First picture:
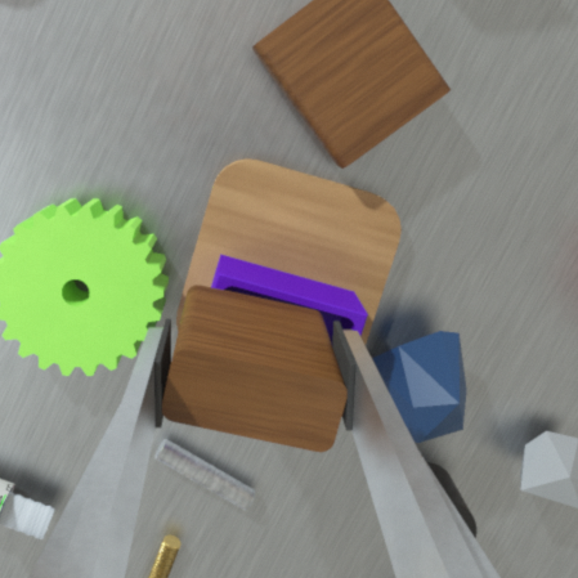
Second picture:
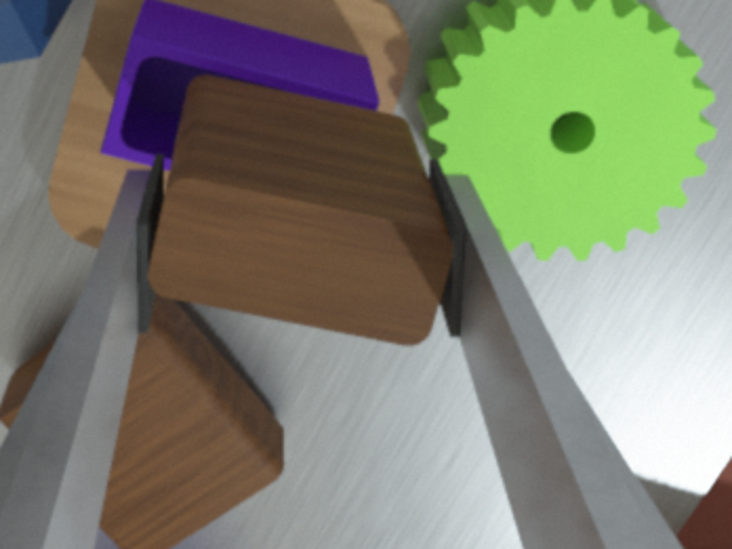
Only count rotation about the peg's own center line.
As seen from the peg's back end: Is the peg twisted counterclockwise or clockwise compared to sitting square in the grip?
clockwise
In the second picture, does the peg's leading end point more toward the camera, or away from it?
away
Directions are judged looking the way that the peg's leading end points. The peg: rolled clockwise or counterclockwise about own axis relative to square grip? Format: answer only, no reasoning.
clockwise
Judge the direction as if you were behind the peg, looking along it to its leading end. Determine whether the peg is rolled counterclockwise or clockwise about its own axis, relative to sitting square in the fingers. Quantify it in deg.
12 degrees clockwise
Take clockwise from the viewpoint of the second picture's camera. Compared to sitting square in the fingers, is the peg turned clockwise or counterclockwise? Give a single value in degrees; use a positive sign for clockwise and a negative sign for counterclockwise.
12
